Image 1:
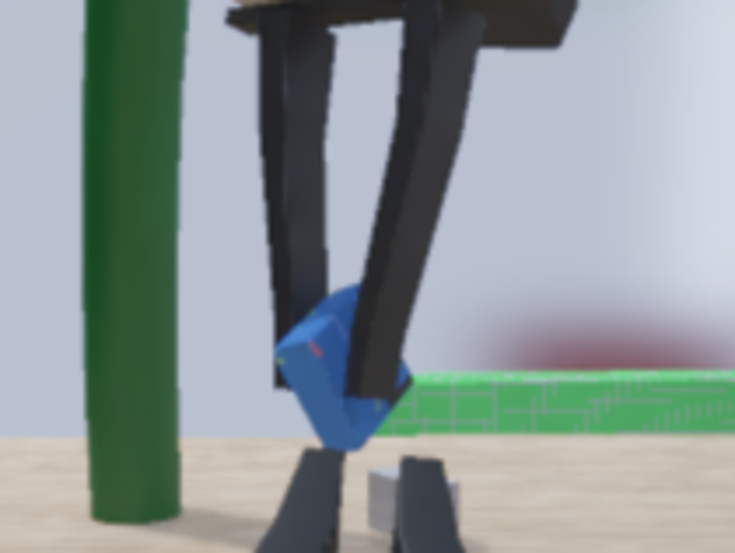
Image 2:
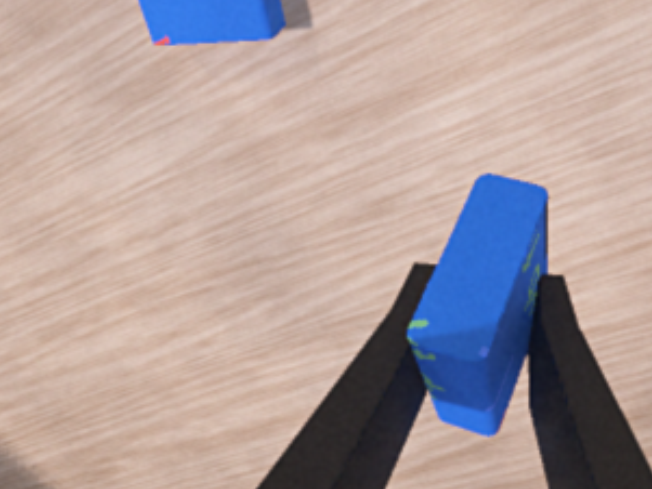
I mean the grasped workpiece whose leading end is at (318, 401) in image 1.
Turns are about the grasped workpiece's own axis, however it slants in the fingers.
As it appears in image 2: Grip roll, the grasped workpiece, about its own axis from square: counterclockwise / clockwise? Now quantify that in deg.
15.5° clockwise
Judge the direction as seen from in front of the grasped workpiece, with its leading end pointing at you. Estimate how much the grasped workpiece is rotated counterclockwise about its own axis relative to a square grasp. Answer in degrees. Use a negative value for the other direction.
15.5
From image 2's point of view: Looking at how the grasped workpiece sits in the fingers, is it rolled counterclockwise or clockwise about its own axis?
Clockwise
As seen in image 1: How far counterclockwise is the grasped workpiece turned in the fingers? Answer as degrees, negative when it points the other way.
15.5
